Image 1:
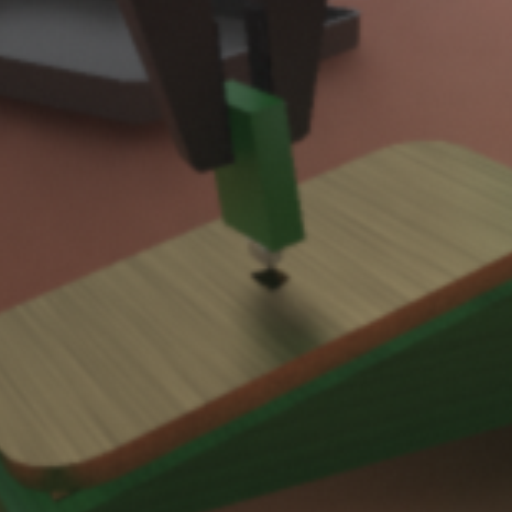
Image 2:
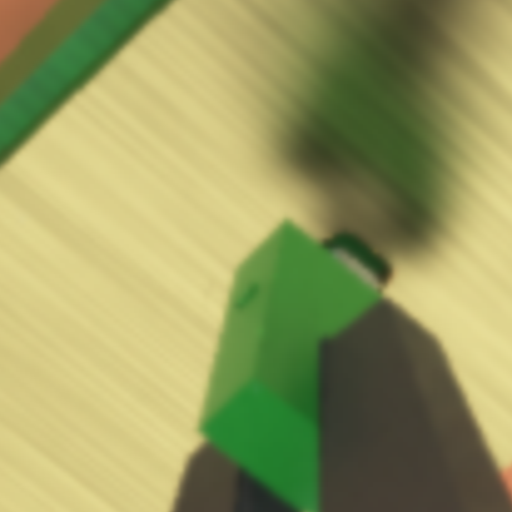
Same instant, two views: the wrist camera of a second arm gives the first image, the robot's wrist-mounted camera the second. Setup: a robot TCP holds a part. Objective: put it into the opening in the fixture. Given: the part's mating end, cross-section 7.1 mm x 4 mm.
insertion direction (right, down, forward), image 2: [0.11, -0.59, 0.80]
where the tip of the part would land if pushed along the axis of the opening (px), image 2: (348, 255)
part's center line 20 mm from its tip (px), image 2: (325, 398)
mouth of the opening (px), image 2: (352, 266)
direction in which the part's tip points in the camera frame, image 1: [0.14, 0.91, 0.38]
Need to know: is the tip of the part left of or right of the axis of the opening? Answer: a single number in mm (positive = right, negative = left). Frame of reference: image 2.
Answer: -1
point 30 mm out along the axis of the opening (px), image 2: (314, 482)
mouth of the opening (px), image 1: (271, 277)
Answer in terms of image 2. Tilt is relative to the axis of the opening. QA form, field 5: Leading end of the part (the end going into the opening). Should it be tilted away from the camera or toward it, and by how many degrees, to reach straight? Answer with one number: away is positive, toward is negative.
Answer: -4.4°
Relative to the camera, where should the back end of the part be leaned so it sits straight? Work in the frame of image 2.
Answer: Away from the camera
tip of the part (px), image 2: (345, 273)
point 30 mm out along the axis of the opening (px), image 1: (236, 122)
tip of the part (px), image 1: (268, 260)
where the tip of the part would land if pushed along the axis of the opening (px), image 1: (271, 274)
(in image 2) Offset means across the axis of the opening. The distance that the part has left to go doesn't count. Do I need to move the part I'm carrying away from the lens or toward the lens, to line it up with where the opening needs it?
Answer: I need to move it away from the lens.
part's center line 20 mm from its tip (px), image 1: (250, 154)
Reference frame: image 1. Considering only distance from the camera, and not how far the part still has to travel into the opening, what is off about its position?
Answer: It is too far from the camera
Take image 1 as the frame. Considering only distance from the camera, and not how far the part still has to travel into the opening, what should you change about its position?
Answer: Move it closer to the camera
